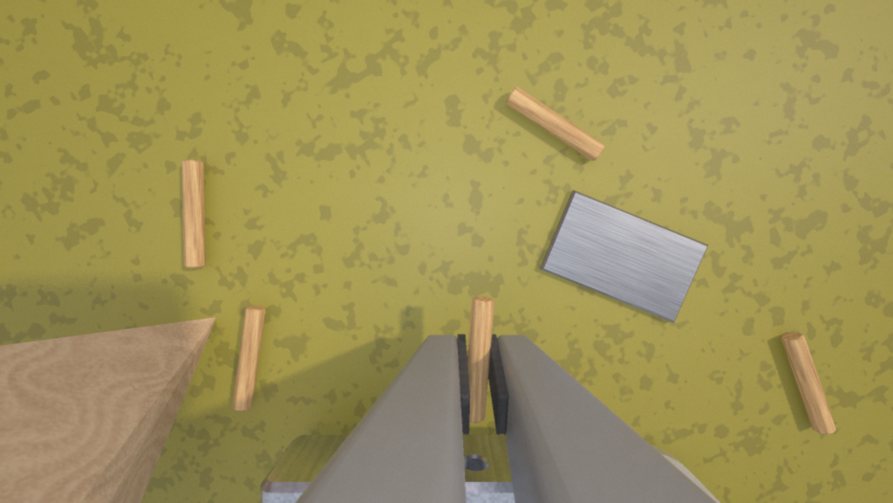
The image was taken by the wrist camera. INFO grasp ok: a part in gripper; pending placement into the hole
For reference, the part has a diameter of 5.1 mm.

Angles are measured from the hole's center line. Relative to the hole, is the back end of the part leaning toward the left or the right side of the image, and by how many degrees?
Toward the right side, 4 degrees
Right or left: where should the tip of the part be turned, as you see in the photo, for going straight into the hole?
right
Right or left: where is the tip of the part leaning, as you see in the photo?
left
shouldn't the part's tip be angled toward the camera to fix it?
yes
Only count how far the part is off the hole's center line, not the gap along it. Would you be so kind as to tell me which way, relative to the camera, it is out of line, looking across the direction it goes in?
Away from the camera
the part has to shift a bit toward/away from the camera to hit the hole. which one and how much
toward, 3.4 mm
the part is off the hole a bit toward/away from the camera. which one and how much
away, 3.4 mm
